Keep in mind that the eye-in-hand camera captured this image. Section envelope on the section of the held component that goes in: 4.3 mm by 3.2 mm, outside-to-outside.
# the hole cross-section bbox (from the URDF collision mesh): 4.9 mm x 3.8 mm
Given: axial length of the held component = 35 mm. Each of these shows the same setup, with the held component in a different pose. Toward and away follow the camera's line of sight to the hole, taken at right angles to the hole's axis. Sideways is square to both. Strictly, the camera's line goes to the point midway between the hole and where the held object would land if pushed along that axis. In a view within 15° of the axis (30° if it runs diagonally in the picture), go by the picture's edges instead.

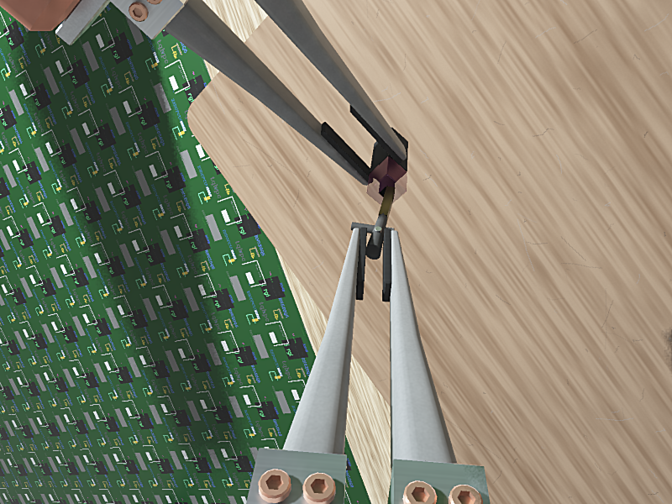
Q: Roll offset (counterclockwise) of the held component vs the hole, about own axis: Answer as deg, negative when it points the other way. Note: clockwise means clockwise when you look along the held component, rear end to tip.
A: 39

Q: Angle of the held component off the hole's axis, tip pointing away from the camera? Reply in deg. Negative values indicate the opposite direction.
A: -7

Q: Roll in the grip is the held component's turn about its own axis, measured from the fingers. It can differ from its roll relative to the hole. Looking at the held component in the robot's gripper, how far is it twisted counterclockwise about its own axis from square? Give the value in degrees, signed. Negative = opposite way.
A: 1

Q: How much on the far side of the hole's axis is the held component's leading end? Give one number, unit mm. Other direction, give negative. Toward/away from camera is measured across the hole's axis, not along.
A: -1.9

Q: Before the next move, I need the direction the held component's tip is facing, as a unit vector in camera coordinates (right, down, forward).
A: [0.24, -0.68, 0.70]

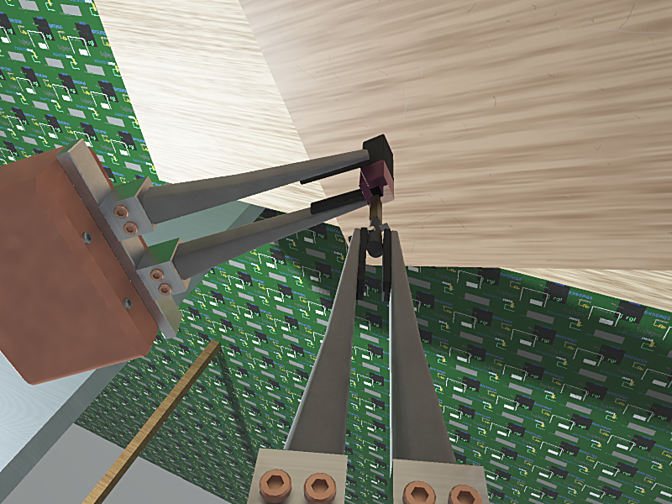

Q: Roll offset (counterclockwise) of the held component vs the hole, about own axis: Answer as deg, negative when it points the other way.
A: 0

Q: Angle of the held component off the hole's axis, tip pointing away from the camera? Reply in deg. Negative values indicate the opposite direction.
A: 0

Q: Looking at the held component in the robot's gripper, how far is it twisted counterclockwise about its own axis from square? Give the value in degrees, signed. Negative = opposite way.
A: 27

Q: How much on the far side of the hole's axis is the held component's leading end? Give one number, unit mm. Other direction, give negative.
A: -0.1

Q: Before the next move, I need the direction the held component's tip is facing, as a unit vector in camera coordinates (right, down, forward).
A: [0.08, -0.56, 0.82]

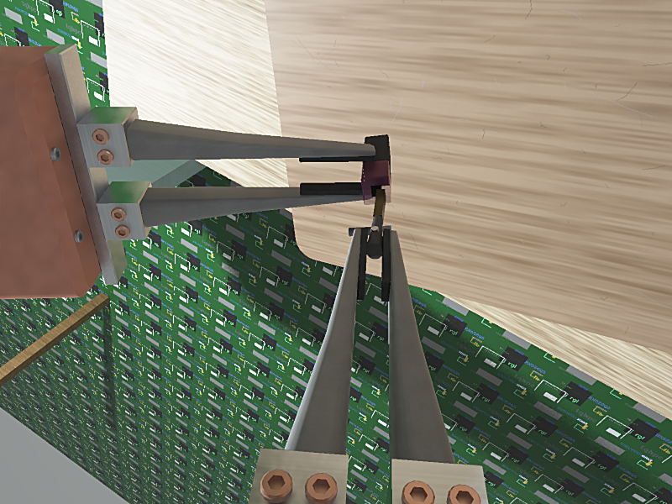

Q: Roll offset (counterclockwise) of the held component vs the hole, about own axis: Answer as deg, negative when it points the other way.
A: 0

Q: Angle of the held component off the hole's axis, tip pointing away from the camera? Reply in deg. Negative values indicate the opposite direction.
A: -7

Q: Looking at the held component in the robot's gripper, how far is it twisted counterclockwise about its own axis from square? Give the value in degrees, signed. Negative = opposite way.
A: 10

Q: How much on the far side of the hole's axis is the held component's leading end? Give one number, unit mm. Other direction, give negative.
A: -0.2

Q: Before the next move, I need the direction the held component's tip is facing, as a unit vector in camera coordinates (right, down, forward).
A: [0.13, -0.65, 0.75]

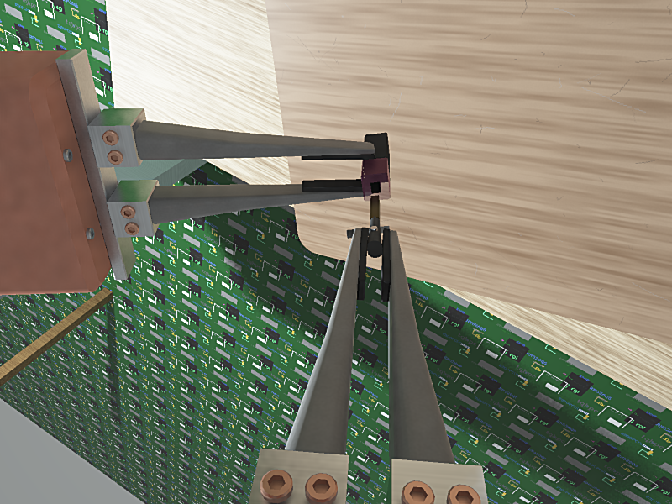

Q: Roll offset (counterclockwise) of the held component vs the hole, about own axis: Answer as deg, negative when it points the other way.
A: 0

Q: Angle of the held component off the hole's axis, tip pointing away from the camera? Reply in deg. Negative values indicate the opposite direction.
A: 0

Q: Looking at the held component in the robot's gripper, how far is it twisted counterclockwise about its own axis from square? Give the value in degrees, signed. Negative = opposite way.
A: 10

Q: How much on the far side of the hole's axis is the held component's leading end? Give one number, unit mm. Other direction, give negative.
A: 0.0

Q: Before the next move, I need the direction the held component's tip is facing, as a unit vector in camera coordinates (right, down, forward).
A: [0.07, -0.56, 0.83]

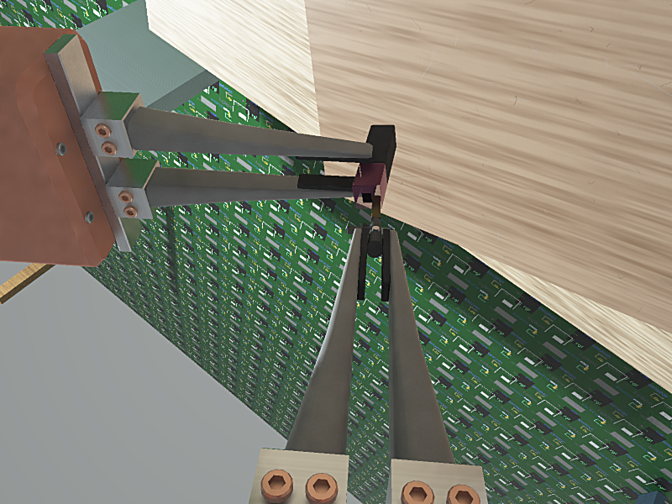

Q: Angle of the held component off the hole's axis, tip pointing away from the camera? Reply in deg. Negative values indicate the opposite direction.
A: 13

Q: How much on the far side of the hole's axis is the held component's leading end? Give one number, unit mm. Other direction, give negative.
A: -1.3

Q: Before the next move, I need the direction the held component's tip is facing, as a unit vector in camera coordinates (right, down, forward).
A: [0.08, -0.56, 0.82]

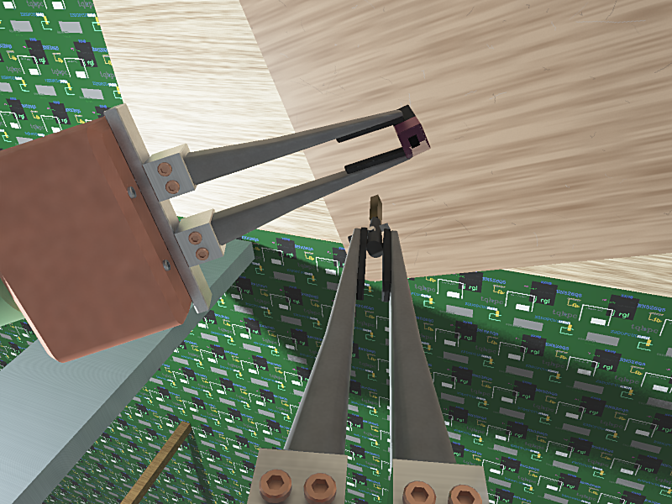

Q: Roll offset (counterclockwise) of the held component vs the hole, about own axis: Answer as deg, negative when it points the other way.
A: -2

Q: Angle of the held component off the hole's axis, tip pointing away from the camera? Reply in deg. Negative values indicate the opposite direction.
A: -7

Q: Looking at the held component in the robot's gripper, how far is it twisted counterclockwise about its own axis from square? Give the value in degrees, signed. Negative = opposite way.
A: 26

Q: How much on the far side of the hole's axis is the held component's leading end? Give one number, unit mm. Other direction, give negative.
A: 9.3

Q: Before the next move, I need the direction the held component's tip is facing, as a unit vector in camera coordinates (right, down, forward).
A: [0.08, -0.56, 0.82]
